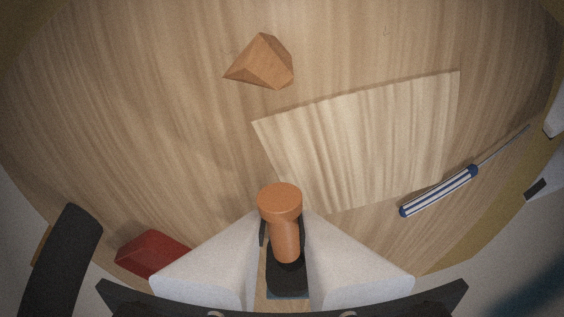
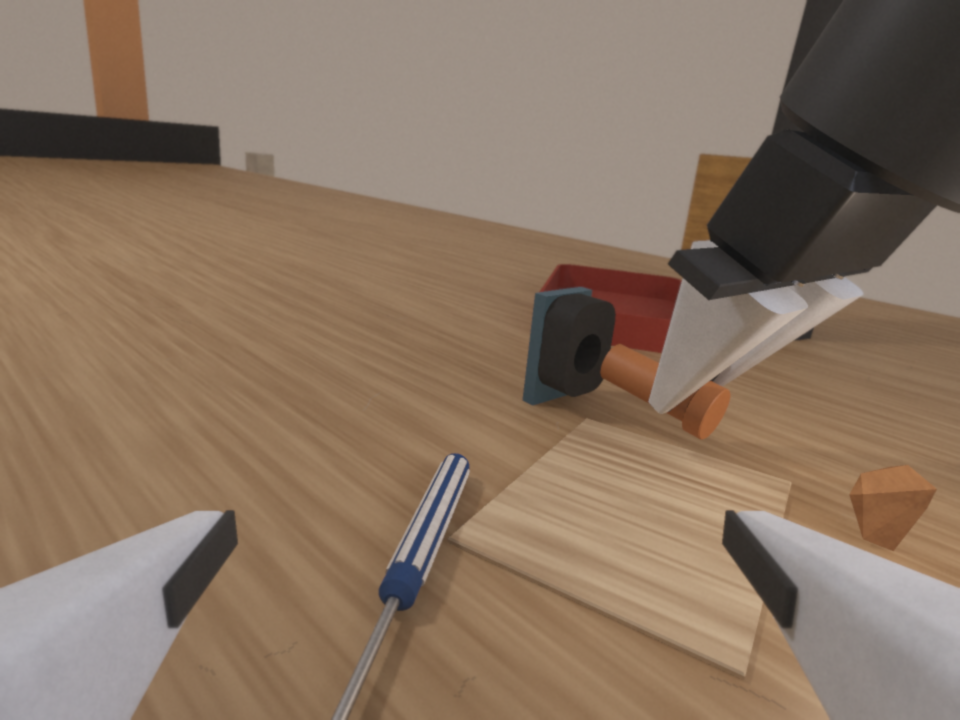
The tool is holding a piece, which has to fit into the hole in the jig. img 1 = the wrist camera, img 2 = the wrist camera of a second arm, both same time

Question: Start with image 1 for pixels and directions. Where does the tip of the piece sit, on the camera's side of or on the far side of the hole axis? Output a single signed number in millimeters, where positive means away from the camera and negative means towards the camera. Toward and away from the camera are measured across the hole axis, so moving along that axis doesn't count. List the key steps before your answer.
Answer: Image 1: tip at (286, 251), hole at (290, 259)
Image 2: tip at (612, 361), hole at (587, 354)
Let g be the gap along the axis, d the offset away from image 1's camera, and s the offset to the right in image 1
s ≈ -2.8 mm
In image 1 it looks 5.1 mm out along the axis: 0.39 g + 0.92 d + 0.02 s = 5.1
In image 2 it looks 12.1 mm out along the axis: 0.83 g + 0.2 d - 0.53 s = 12.1
Solving: g = 12.7 mm, d = 0.2 mm
=> 0.2
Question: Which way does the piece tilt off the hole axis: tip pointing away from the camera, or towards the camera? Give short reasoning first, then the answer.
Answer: Tip at (286, 251)
50 mm back along its center line: (279, 200)
If it were straight, that would be at (285, 210)
The difference has a component of 10.7 px away from the camera
At about 1.54 px/mm, that's 10.7 / 1.54 = 6.9 mm
Its rear end leans asin(6.9 / 50) = 8° that way, so its tip points towards the camera
=> towards
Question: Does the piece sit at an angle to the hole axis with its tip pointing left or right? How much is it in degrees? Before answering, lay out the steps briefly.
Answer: Tip at (286, 251)
50 mm back along its center line: (279, 200)
If it were straight, that would be at (285, 210)
The difference has a component of 6.5 px left
At about 1.95 px/mm, that's 6.5 / 1.95 = 3.3 mm
Its rear end leans asin(3.3 / 50) = 4° that way, so its tip points right
=> right, 4°
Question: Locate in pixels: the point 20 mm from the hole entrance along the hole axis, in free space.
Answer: (290, 247)
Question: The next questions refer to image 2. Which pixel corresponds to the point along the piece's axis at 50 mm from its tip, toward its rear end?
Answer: (708, 411)
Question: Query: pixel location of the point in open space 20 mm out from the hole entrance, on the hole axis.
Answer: (621, 367)
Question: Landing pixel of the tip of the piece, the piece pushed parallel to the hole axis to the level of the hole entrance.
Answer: (591, 353)
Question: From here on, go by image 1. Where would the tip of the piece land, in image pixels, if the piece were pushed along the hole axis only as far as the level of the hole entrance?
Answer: (286, 258)
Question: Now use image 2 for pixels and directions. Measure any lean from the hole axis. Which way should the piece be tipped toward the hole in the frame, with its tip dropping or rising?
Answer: dropping
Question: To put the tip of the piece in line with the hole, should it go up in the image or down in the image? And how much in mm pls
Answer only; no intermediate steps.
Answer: down, 0.8 mm
